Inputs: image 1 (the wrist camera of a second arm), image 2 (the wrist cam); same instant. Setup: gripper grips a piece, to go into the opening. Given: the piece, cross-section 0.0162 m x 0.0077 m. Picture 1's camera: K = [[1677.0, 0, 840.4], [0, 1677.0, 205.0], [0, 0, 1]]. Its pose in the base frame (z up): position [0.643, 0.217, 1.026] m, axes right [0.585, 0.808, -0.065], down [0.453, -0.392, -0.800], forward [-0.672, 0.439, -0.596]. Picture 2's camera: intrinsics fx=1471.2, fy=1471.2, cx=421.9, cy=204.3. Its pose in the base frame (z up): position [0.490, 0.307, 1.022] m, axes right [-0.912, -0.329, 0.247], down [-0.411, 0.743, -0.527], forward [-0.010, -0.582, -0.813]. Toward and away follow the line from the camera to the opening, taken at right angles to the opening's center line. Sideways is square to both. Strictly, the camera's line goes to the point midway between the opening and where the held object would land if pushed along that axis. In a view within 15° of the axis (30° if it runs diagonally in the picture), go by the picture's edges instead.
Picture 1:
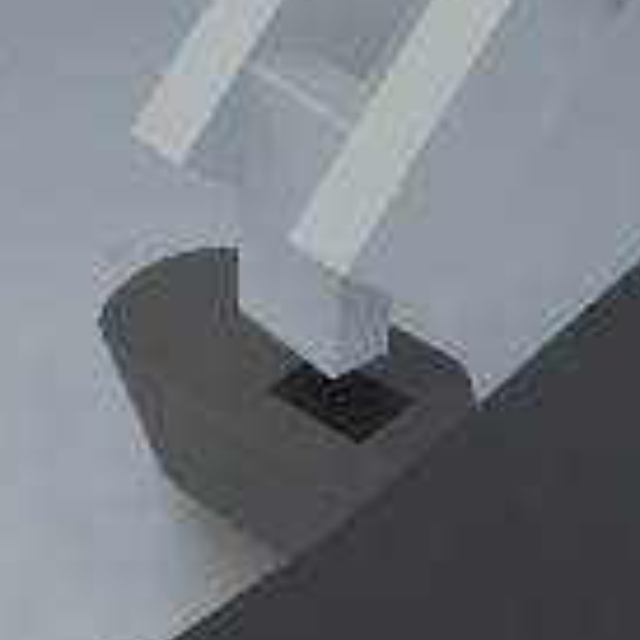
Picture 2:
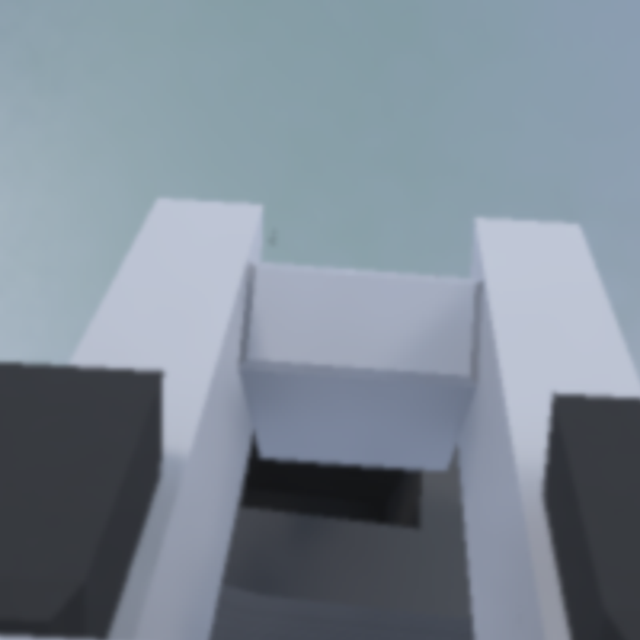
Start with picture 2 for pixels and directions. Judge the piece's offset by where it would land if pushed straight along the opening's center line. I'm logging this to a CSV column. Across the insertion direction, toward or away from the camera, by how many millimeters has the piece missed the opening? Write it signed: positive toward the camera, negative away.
-0.8
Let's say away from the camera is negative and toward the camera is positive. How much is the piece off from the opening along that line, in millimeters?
-0.8 mm
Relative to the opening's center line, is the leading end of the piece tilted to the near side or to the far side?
far side
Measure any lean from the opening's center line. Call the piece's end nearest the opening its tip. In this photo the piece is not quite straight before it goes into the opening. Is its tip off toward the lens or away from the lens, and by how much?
Away from the lens, 16°
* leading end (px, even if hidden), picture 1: [311, 333]
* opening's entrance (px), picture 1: [339, 395]
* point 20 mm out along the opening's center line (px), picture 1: [295, 263]
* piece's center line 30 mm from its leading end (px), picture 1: [326, 108]
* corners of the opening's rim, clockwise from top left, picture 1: [264, 389], [320, 349], [415, 400], [359, 444]
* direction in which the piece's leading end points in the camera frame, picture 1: [-0.22, 0.82, 0.52]
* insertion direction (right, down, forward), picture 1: [0.06, 0.80, 0.60]
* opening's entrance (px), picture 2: [334, 475]
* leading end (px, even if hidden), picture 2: [357, 422]
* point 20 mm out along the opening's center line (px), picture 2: [381, 384]
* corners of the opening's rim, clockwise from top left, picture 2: [248, 422], [423, 445], [420, 529], [239, 507]
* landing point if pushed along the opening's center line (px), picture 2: [334, 466]
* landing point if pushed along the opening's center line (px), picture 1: [333, 399]
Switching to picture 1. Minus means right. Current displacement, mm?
0.8 mm
